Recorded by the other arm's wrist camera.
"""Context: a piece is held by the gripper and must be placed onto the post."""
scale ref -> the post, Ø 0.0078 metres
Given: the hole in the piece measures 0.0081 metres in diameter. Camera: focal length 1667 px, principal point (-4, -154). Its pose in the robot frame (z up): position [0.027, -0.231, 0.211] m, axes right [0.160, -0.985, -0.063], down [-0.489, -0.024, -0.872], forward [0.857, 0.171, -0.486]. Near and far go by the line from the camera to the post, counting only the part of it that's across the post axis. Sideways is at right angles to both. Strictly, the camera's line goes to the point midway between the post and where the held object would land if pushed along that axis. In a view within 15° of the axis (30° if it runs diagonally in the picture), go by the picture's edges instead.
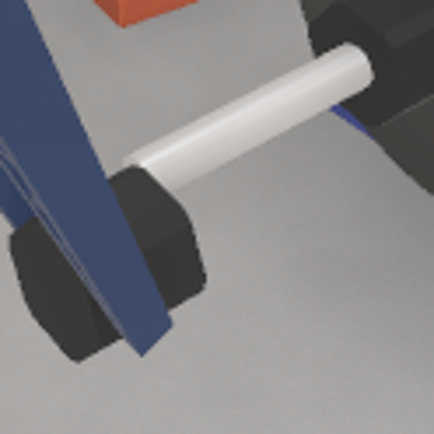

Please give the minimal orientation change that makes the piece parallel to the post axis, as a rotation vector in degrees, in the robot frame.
[0, 0, 0]

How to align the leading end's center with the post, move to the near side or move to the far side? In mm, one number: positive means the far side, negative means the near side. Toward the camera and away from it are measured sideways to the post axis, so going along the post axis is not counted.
3.3

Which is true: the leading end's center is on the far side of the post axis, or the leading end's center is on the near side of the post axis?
near side

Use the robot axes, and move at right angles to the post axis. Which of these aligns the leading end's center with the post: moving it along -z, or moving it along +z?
+z

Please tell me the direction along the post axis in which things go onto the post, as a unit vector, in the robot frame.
[0.69, -0.73, 0.00]

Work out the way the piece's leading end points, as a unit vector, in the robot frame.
[0.69, -0.72, 0.00]
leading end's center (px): (158, 233)
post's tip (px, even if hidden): (128, 184)
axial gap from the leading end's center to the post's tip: 1.0 mm
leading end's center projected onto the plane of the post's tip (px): (164, 230)
